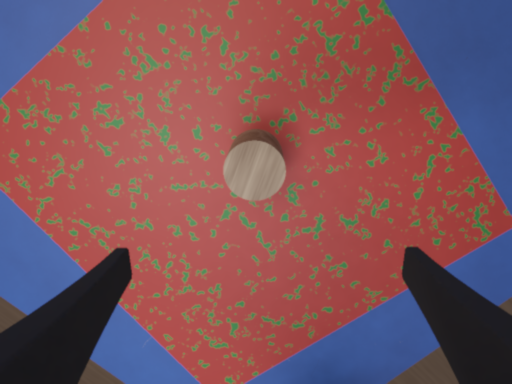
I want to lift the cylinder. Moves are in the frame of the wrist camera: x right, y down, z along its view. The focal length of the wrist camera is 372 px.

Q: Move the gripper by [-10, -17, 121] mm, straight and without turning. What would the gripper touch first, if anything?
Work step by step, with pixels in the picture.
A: Path of the gripper's tip: [265, 261] to [245, 202]
Height above the table: 148 mm to 28 mm
Nothing is in the way.
Answer: Nothing

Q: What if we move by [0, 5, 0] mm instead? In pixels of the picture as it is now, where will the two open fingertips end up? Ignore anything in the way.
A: [130, 277] and [403, 276]

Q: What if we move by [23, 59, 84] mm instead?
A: [220, 337] and [385, 338]
